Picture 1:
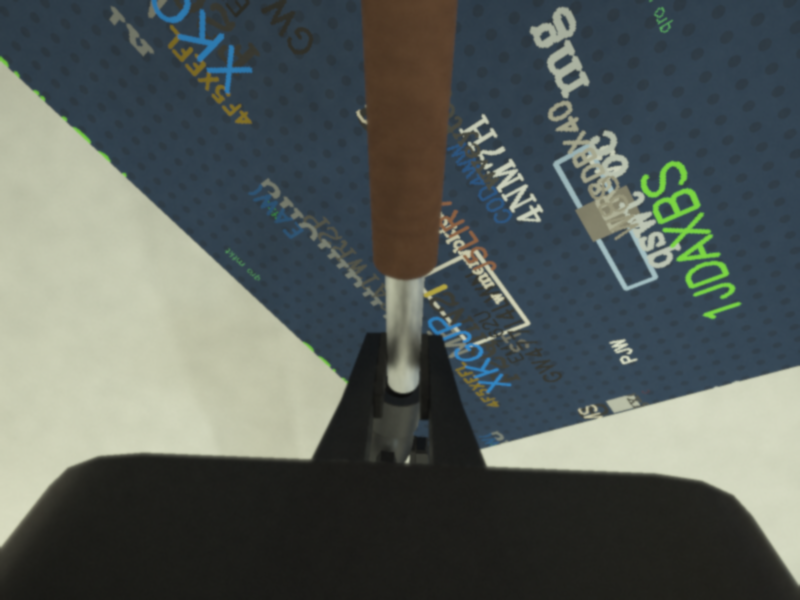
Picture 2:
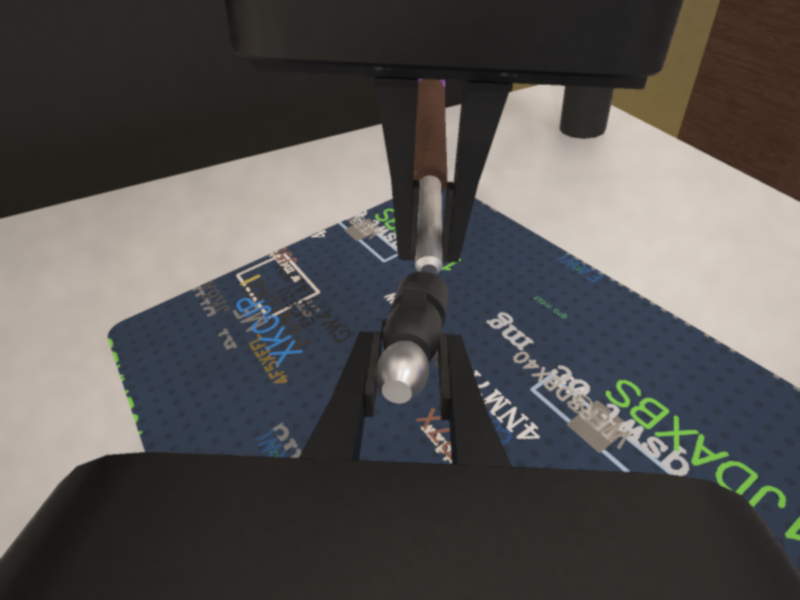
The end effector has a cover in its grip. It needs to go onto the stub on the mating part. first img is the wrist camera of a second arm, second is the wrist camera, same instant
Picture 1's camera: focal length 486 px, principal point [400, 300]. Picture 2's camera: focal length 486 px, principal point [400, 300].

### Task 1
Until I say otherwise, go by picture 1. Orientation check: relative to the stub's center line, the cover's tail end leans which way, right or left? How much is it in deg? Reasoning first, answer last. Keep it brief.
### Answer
Leading end at [398, 387]
30 mm back along its center line: [385, 451]
If it were straight, that would be at [398, 432]
The difference has a component of 12.1 px left
At about 2.66 px/mm, that's 12.1 / 2.66 = 4.5 mm
Its tail end leans asin(4.5 / 30) = 9° that way, so its leading end points right
Final answer: Left, 9°
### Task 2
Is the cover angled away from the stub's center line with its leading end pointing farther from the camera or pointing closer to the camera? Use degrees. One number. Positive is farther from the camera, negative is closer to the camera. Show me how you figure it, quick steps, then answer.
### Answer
Leading end at [398, 387]
30 mm back along its center line: [385, 451]
If it were straight, that would be at [398, 432]
The difference has a component of 21.5 px closer to the camera
At about 2.45 px/mm, that's 21.5 / 2.45 = 8.8 mm
Its tail end leans asin(8.8 / 30) = 17° that way, so its leading end points farther from the camera
Final answer: 17
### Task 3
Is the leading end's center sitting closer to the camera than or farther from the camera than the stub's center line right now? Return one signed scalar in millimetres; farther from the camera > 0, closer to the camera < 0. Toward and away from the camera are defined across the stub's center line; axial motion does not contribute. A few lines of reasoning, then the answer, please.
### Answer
Picture 1: leading end at [398, 387], stub at [403, 383]
Picture 2: leading end at [423, 294], stub at [428, 269]
Let g be the gap along the axis, d the offset away from picture 1's camera, and s the offset to the right in picture 1
s ≈ -1.5 mm
In picture 1 it looks 1.5 mm out along the axis: 0.57 g - 0.82 d - 0.01 s = 1.5
In picture 2 it looks 8.5 mm out along the axis: 0.71 g + 0.7 d + 0.06 s = 8.5
Solving: g = 8.2 mm, d = 3.9 mm
Final answer: 3.9
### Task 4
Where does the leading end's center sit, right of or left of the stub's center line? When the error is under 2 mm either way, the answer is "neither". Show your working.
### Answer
Leading end at [398, 387], stub at [403, 383]
Gap along the axis ≈ 8.3 mm
Pushed straight on, it lands at [398, 373]
Its miss has a component of 4.7 px left
Scale that way ≈ 3.08 px/mm
Offset = 4.7 / 3.08 = 1.5 mm
Final answer: neither
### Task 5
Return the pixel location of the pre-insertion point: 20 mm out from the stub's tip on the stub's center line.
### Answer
[402, 416]
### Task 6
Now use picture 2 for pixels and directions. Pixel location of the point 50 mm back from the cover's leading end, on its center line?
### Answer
[397, 387]
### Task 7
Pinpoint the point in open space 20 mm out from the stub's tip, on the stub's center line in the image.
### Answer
[428, 312]
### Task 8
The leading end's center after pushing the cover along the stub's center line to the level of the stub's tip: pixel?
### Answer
[423, 277]
